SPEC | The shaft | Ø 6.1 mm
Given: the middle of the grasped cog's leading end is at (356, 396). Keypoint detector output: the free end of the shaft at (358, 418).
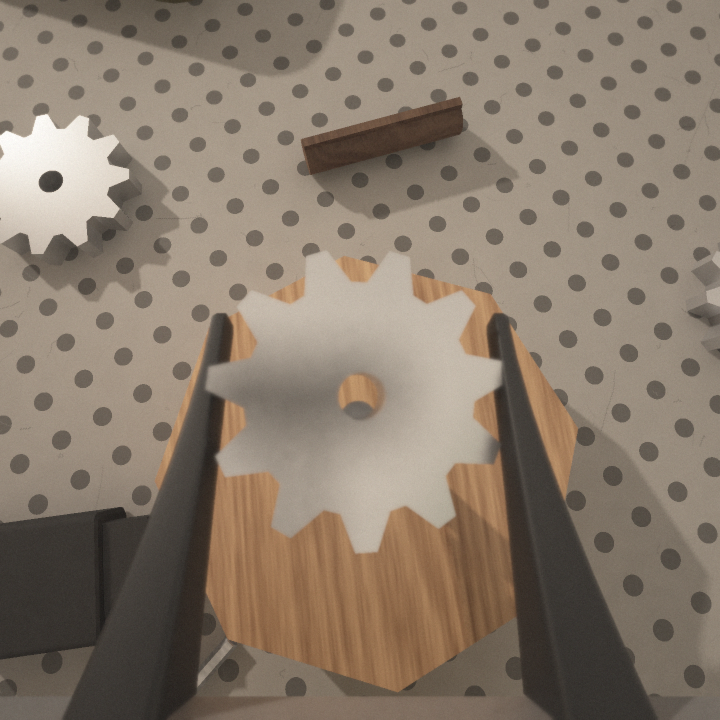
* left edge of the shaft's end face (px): (340, 418)
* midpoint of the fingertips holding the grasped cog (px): (360, 320)
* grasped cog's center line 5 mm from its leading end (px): (360, 396)
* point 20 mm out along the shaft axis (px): (357, 408)
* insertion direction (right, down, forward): [0.00, 0.19, 0.98]
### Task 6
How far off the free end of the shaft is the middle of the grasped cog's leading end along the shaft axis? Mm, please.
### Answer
Unclear when looking along the axis: probably 0 to 10 mm. A side view would help.
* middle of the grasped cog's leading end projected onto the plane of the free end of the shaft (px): (356, 398)
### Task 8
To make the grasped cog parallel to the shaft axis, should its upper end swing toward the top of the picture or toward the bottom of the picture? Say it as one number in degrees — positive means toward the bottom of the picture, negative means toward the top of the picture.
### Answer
-7
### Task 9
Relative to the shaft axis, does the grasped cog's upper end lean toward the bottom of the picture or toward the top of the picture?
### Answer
down
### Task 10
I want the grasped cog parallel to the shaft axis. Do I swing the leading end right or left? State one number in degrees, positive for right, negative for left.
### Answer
7
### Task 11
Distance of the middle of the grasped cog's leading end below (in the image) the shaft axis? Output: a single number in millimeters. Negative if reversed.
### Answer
-3.4
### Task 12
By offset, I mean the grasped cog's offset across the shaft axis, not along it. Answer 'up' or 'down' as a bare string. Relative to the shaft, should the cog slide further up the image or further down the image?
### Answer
down
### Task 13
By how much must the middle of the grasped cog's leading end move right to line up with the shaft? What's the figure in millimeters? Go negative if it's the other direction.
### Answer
0.3
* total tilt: 9 degrees
